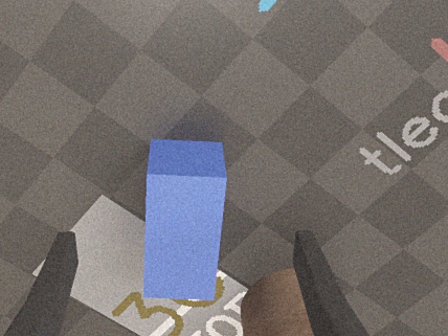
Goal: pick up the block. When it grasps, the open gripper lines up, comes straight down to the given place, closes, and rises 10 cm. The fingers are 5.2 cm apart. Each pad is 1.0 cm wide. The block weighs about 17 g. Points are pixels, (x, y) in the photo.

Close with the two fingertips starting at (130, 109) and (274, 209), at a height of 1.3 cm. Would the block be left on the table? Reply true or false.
true
